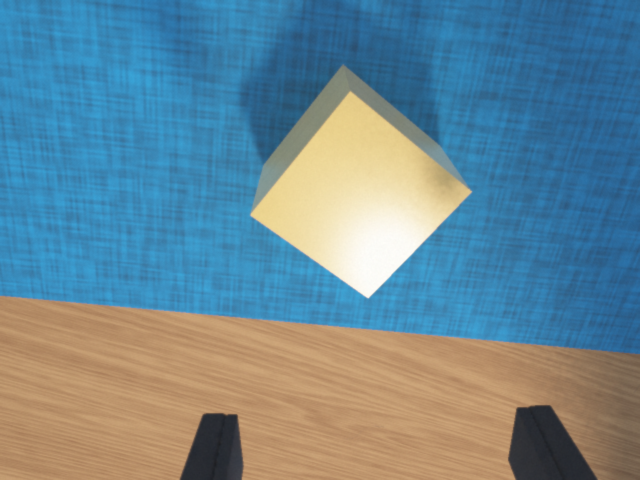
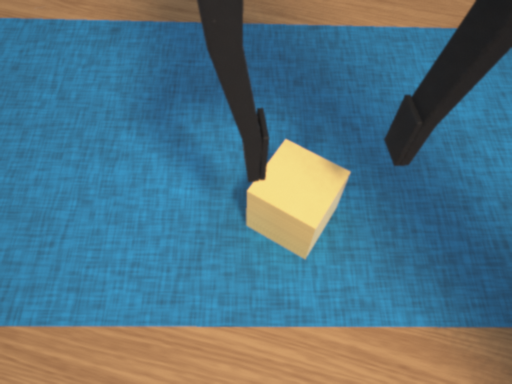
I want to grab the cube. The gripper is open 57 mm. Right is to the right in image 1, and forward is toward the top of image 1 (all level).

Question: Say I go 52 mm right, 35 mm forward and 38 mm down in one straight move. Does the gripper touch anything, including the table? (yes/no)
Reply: no
